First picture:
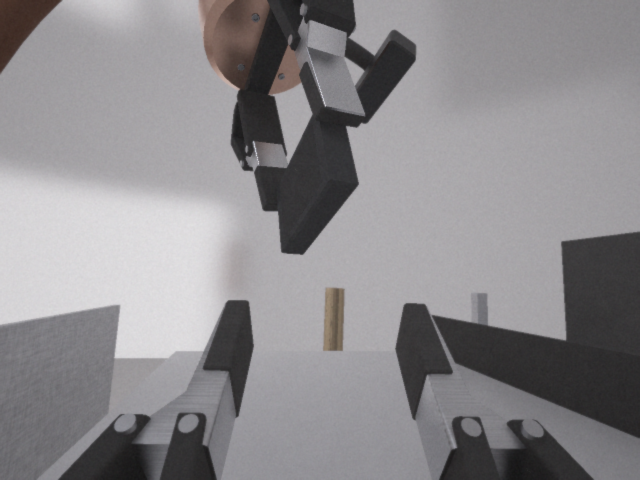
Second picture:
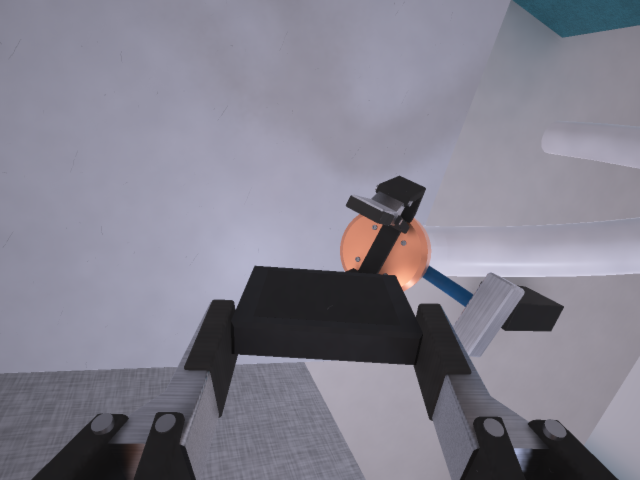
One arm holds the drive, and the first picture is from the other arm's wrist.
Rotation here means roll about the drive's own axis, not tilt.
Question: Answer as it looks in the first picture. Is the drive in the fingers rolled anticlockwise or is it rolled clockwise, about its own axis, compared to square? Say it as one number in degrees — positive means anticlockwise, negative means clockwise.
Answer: +3
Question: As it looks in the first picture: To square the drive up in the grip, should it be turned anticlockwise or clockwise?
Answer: Clockwise
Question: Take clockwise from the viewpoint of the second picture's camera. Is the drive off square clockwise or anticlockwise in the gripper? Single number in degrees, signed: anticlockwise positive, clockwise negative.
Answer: -3
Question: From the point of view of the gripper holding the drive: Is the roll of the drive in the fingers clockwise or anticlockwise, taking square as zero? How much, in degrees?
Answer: 3° clockwise
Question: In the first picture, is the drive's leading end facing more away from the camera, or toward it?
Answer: Toward
